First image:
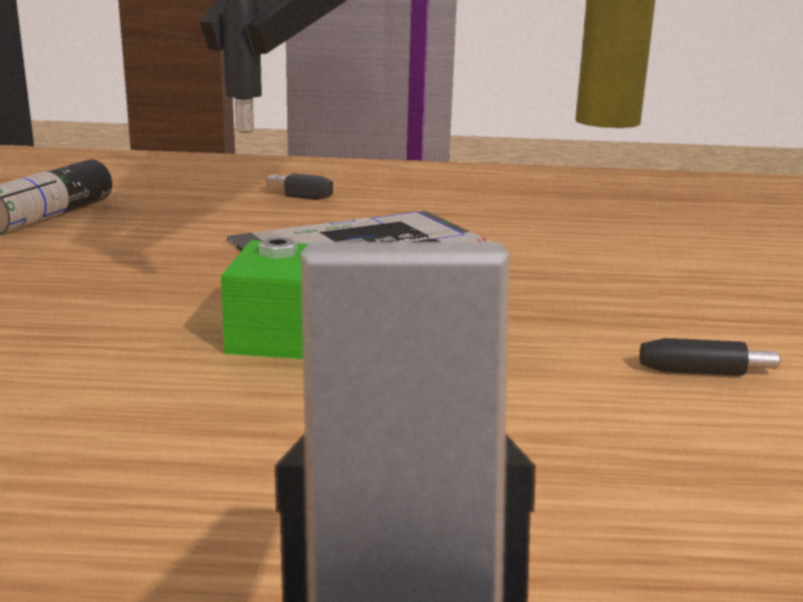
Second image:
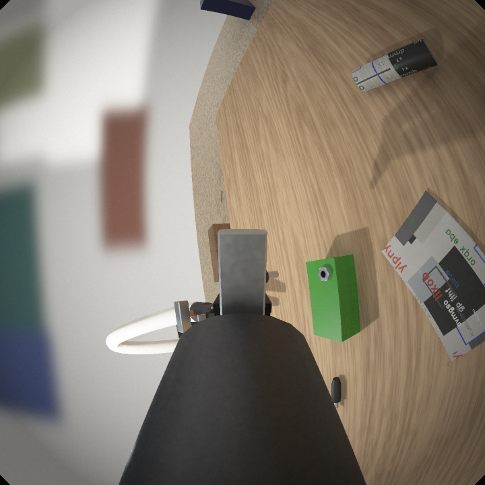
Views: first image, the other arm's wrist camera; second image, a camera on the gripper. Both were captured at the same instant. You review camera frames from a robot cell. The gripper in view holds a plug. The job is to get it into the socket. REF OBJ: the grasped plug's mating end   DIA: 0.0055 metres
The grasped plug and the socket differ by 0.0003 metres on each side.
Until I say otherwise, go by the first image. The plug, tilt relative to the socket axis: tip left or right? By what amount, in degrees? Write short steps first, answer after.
Tip at (245, 132)
30 mm back along its center line: (241, 29)
If it were straight, that would be at (241, 29)
The difference has a component of 0.0 px right
At about 3.49 px/mm, that's 0.0 / 3.49 = 0.0 mm
Its rear end leans asin(0.0 / 30) = 0° that way
Answer: 0°
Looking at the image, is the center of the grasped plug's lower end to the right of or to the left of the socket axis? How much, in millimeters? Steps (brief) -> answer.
Tip at (245, 132), socket at (277, 242)
Gap along the axis ≈ 37.9 mm
Pushed straight in, it lands at (249, 251)
Its miss has a component of 28.8 px left
Scale that way ≈ 3.12 px/mm
Offset = 28.8 / 3.12 = 9.2 mm
Answer: 9.2 mm left
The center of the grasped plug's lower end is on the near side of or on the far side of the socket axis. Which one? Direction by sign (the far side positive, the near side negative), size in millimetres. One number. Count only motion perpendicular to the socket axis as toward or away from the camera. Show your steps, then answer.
The first image: tip at (245, 132), socket at (277, 242)
The second image: tip at (277, 273), socket at (323, 274)
Let g be the gap along the axis, d the offset away from the first image's camera, and s the offset to the right in the first image
s ≈ -9.3 mm
In the first image it looks 33.4 mm out along the axis: 0.95 g + 0.3 d = 33.4
In the second image it looks 34.6 mm out along the axis: 0.72 g - 0.68 d - 0.1 s = 34.6
Solving: g = 38.1 mm, d = -9.2 mm
Answer: -9.2
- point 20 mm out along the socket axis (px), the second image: (305, 278)
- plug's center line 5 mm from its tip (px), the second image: (272, 274)
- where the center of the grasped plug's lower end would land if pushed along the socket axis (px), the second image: (313, 267)
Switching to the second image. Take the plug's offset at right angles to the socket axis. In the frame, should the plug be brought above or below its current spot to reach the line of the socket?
Below
